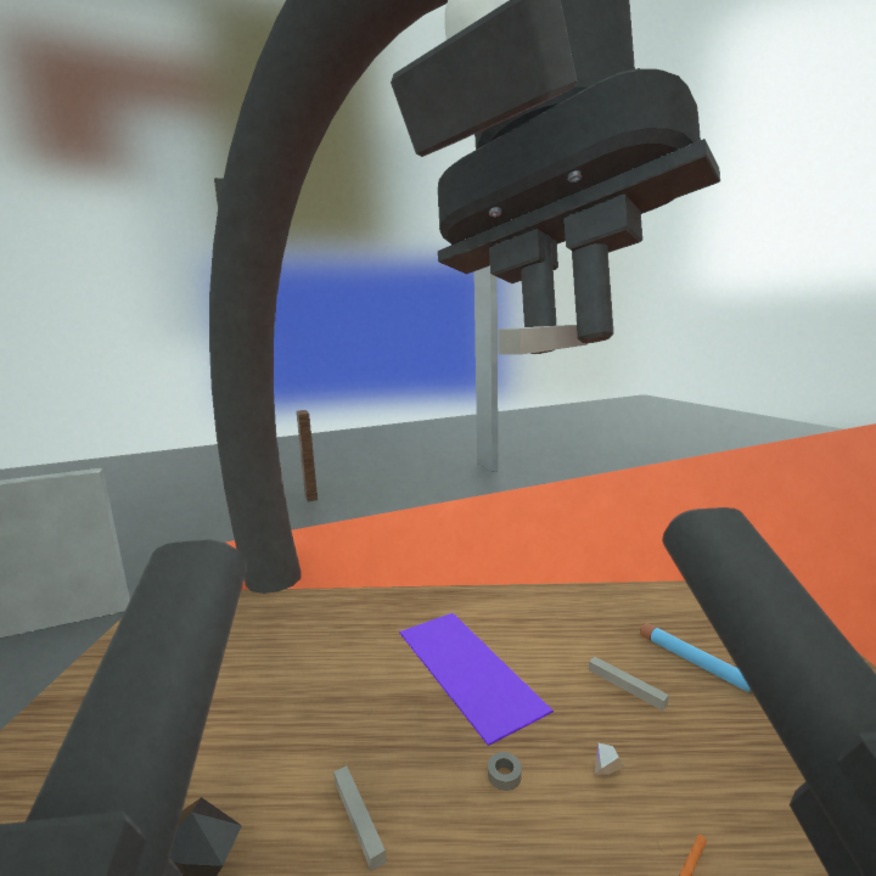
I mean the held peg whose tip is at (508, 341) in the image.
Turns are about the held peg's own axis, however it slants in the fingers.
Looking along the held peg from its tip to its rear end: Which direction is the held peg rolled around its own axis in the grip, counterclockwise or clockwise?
clockwise
